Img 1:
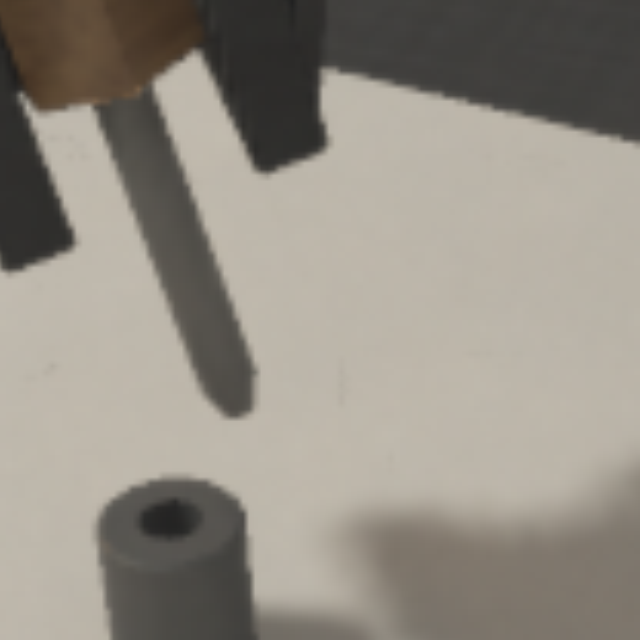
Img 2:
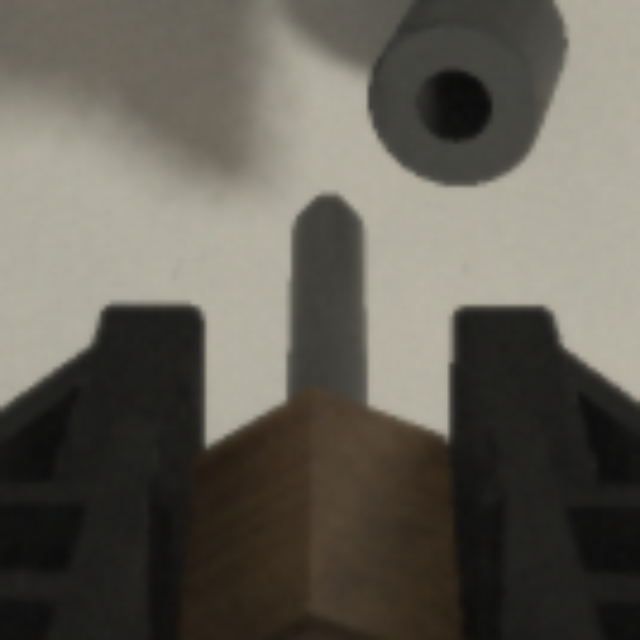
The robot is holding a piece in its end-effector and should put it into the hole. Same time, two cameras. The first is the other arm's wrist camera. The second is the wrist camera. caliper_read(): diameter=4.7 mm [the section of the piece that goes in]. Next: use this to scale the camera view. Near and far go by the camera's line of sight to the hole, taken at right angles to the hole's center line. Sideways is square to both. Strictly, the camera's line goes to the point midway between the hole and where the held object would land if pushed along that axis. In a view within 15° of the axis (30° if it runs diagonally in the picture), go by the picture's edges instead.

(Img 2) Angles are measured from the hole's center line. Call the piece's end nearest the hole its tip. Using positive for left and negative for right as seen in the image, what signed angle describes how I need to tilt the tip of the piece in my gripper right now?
-15°

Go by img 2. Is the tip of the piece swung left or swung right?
It's swung left.

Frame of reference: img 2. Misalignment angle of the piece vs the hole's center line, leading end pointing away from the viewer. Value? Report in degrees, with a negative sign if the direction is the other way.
-3

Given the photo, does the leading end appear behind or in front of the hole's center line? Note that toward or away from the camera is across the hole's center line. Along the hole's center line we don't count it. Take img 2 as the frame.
behind

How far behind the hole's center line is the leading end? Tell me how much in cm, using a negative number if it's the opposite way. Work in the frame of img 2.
0.89
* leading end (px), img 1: (239, 410)
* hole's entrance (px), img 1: (170, 519)
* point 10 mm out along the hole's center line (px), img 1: (158, 414)
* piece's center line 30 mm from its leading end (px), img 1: (110, 64)
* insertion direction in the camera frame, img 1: [0.04, 0.73, 0.68]
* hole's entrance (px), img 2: (453, 105)
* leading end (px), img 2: (328, 209)
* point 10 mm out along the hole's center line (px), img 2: (427, 160)
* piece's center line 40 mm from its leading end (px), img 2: (325, 625)
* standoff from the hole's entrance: 0.44 cm
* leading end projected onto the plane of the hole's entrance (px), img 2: (342, 184)
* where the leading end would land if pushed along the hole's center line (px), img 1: (243, 455)

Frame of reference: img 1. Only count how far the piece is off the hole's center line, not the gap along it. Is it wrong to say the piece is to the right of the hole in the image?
No

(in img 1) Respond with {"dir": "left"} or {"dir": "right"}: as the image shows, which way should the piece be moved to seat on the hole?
{"dir": "left"}

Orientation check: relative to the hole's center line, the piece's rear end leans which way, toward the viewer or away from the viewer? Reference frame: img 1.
away
